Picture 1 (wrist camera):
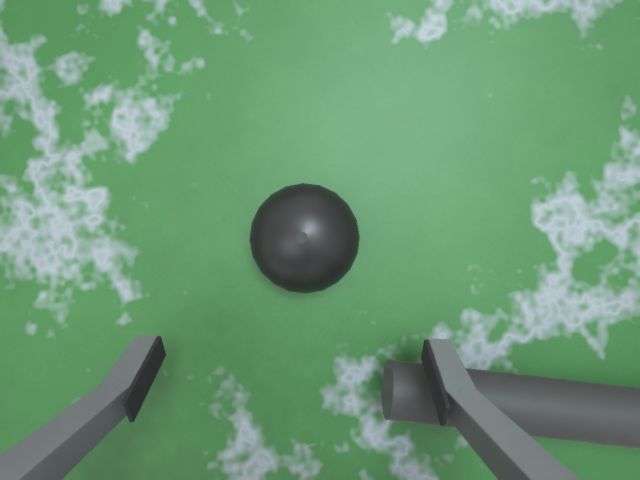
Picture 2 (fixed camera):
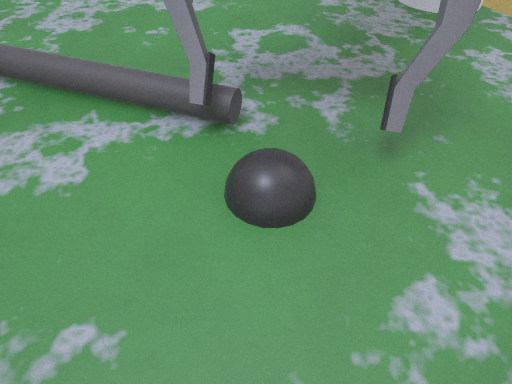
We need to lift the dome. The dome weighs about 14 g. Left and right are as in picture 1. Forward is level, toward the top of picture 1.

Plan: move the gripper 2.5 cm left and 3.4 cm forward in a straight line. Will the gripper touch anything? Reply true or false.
false
